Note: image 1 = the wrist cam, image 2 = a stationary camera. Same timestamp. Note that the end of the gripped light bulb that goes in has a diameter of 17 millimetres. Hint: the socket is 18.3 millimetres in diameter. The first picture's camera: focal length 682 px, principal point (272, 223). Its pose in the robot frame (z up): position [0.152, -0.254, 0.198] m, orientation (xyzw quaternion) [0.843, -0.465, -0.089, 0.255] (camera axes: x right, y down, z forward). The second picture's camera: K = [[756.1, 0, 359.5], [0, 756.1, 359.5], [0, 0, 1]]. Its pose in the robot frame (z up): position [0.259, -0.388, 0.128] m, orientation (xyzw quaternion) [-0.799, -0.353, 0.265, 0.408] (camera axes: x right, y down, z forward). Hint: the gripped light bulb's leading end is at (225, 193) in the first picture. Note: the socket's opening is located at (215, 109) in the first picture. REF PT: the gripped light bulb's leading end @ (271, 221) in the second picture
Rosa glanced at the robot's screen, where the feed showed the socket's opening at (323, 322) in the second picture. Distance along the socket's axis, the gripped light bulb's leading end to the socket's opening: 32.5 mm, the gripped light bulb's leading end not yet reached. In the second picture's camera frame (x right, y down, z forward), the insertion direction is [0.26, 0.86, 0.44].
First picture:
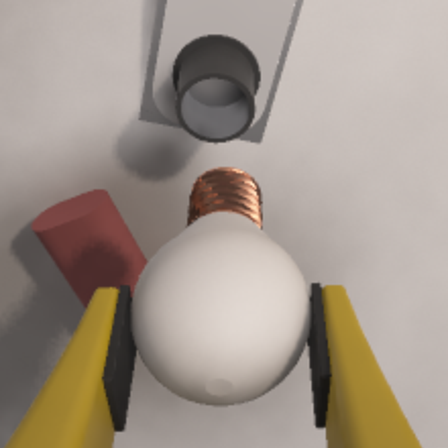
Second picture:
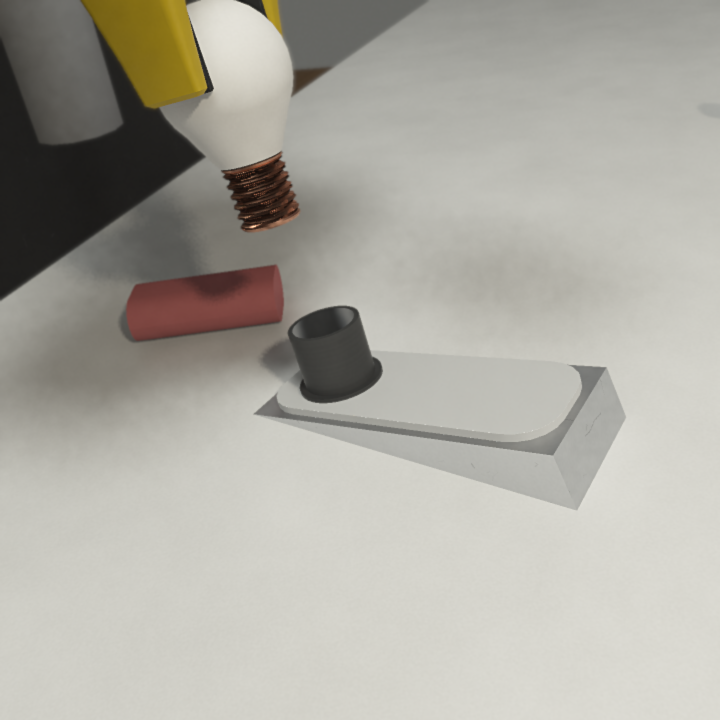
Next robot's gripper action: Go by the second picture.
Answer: Move the gripped light bulb 5 mm to the right and 1 mm further from the camera. Then push it straight in.
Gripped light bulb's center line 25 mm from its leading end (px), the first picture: (223, 268)
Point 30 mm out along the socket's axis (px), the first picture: (213, 174)
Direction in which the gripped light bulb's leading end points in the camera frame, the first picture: [-0.03, -0.65, 0.76]
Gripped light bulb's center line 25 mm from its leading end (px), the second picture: (240, 127)
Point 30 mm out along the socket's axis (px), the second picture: (291, 224)
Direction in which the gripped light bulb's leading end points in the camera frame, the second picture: [0.27, 0.87, 0.42]
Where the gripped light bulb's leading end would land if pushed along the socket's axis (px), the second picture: (307, 328)
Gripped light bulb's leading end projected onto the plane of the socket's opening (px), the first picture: (226, 121)
